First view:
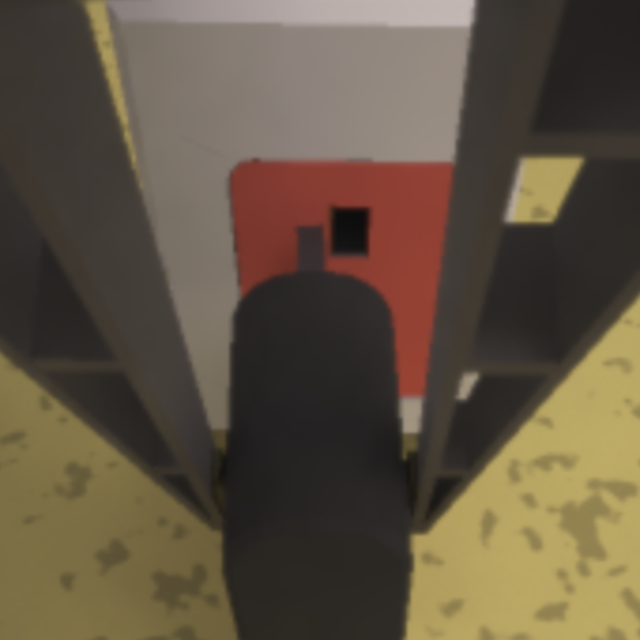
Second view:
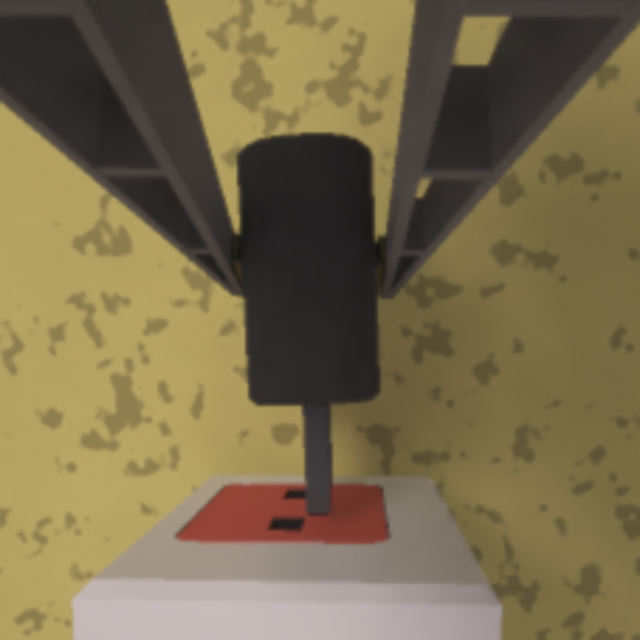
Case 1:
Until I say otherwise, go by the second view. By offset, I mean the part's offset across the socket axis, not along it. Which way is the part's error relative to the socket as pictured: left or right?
Right

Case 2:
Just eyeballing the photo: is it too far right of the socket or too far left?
It's too far right.

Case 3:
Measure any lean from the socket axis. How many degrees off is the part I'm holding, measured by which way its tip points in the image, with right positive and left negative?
1.9°

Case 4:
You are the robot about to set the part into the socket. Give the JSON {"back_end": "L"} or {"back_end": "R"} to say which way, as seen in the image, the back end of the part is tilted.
{"back_end": "L"}

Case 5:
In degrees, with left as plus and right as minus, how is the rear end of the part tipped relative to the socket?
+1.9°
